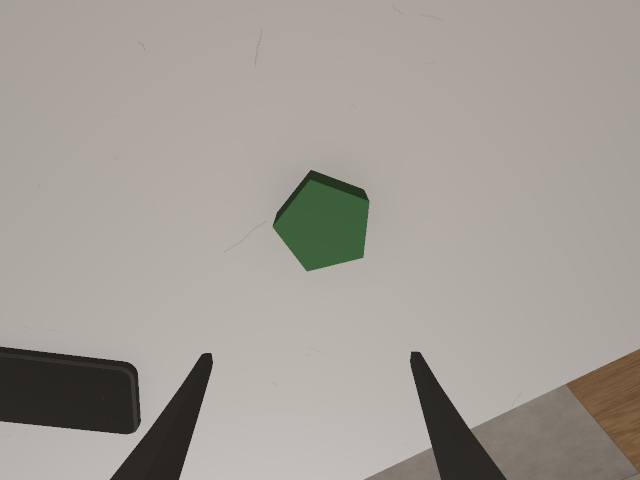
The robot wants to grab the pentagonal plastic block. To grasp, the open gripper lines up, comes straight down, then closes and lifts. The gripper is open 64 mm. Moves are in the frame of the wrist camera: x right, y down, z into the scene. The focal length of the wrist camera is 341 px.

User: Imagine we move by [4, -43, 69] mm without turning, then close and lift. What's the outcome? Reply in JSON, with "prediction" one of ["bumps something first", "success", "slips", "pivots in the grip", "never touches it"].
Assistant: {"prediction": "never touches it"}
